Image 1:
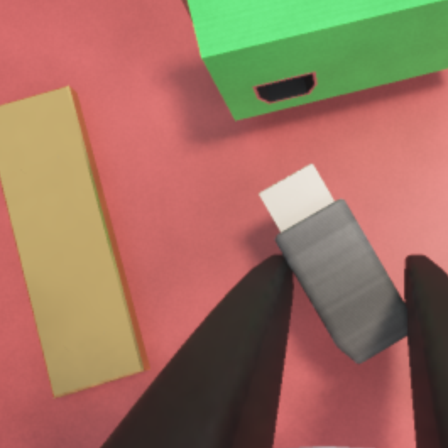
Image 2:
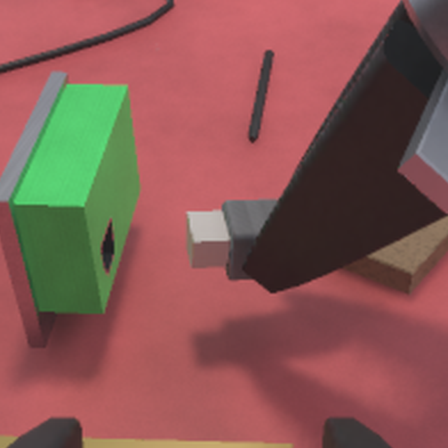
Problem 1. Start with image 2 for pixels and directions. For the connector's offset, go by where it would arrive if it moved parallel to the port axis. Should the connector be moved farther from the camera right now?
Yes

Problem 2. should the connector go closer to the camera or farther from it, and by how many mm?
farther from the camera, 9.0 mm

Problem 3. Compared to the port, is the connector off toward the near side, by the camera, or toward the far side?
Toward the near side, 9.0 mm.

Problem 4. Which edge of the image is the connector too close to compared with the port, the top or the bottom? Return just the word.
top

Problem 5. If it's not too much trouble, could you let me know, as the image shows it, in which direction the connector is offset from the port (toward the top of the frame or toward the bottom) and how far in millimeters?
Toward the top of the frame, 2.7 mm

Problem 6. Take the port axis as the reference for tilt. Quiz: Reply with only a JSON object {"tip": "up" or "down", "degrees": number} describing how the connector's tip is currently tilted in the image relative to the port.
{"tip": "down", "degrees": 5}

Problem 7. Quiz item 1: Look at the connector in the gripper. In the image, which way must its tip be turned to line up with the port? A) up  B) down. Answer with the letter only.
A

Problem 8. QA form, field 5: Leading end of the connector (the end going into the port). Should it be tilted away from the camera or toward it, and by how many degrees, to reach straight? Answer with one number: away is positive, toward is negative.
16°

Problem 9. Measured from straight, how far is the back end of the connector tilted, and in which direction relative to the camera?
16°, away from the camera

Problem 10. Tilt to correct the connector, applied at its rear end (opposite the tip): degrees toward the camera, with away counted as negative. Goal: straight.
16°
